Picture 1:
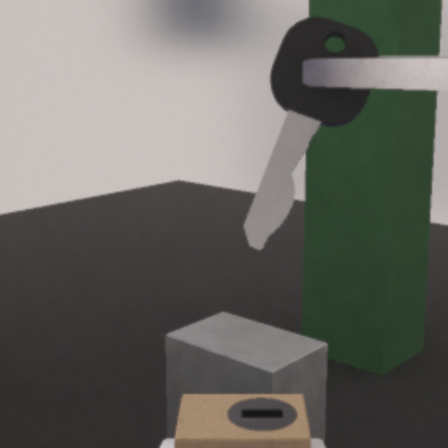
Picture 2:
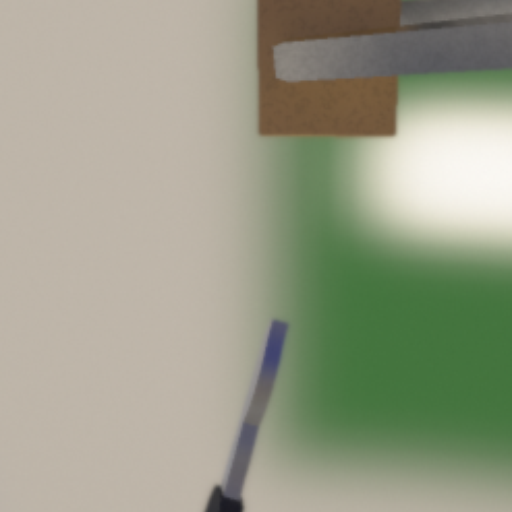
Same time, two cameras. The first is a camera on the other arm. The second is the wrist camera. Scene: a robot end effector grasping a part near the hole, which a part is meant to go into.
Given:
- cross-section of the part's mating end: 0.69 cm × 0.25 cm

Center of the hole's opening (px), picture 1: (262, 413)
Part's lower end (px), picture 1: (255, 248)
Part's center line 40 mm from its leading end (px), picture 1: (333, 47)
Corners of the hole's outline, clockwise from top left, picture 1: (241, 409), (282, 409), (283, 418), (241, 418)
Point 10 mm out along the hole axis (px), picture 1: (262, 362)
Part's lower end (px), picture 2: (280, 320)
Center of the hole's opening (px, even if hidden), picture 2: (324, 123)
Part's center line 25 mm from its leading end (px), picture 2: (231, 487)
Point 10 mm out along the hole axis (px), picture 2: (323, 194)
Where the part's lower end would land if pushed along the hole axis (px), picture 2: (280, 121)
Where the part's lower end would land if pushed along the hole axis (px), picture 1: (255, 398)
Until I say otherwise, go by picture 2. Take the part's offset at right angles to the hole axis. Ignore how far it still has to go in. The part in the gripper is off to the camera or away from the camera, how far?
Away from the camera, 1 mm.
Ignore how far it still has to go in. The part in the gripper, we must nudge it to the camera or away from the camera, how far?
To the camera, 1 mm.
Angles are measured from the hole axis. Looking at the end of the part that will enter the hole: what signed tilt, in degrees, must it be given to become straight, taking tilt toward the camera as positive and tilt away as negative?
22°
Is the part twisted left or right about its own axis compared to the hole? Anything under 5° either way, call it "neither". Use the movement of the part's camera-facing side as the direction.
Right
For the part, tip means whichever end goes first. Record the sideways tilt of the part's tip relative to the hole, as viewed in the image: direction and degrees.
Right, 16°
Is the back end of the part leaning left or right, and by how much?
Left, 16°
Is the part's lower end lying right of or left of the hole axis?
Left
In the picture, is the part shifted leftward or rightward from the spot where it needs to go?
It's shifted leftward.
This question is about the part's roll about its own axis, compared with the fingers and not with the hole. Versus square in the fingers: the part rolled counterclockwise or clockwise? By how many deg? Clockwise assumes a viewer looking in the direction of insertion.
Clockwise, 3°
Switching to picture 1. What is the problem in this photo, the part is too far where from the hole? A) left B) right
A
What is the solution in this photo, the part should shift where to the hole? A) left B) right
B
